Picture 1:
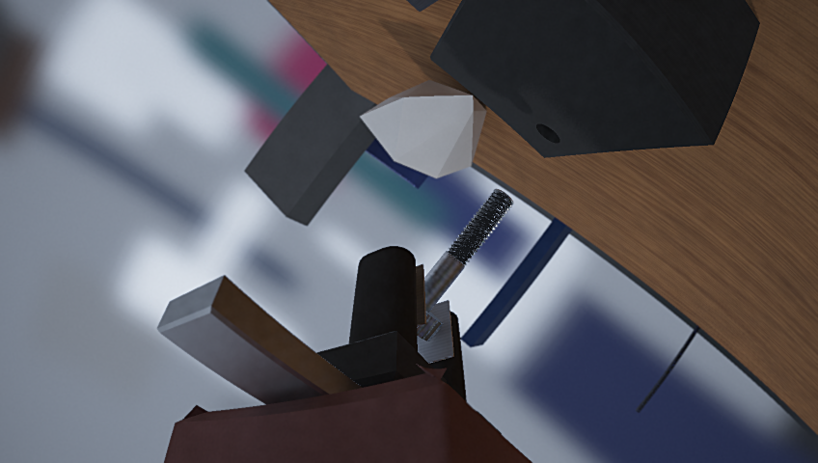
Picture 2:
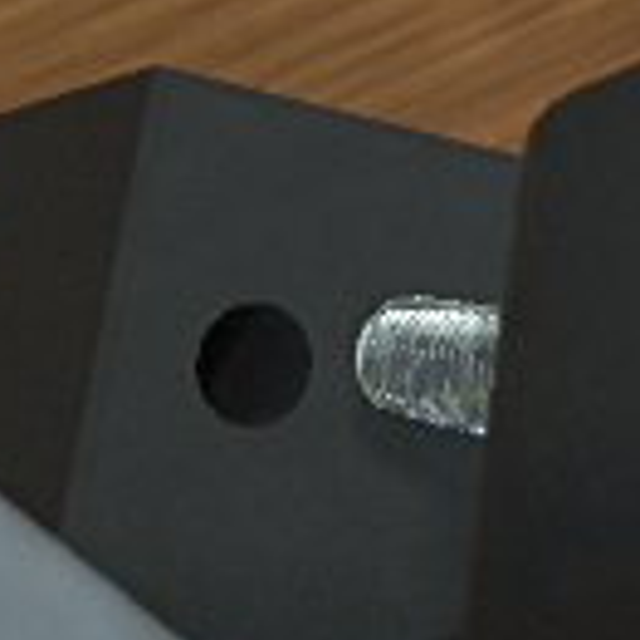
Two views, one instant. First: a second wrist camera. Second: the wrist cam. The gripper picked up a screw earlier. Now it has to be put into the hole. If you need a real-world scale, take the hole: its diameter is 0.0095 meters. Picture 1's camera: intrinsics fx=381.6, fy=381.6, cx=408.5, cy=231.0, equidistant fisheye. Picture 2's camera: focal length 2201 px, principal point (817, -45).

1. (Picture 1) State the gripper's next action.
Swing the screw's rear end 6° away from the viewer, pivoting on its tip. Move the screw 1 mm to the left. Then push it straight in.
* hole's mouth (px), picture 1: (548, 133)
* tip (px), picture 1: (504, 196)
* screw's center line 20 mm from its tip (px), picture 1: (465, 246)
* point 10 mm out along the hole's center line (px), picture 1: (531, 156)
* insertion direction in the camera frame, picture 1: [0.62, -0.79, -0.03]
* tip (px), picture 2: (405, 354)
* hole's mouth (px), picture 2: (255, 364)
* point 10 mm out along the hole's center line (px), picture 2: (312, 362)
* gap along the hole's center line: 26 mm
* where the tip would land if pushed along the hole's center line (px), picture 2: (245, 361)
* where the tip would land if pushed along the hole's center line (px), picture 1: (549, 135)
